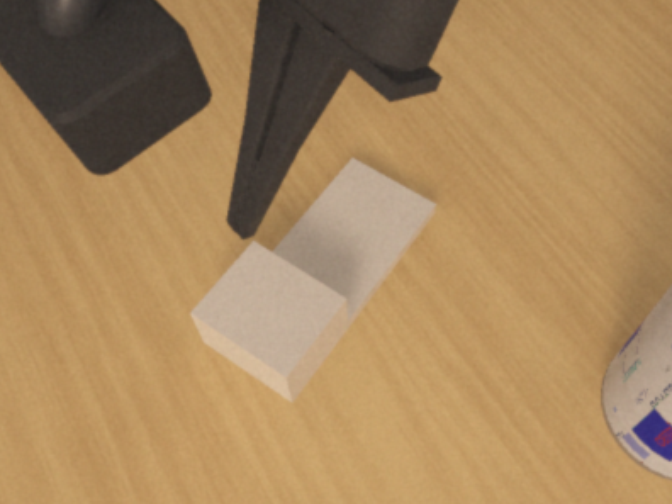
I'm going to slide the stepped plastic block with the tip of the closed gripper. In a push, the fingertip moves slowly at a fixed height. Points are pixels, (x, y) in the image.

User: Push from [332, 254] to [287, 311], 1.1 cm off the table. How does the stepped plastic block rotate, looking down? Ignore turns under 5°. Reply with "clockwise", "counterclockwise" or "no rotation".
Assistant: no rotation
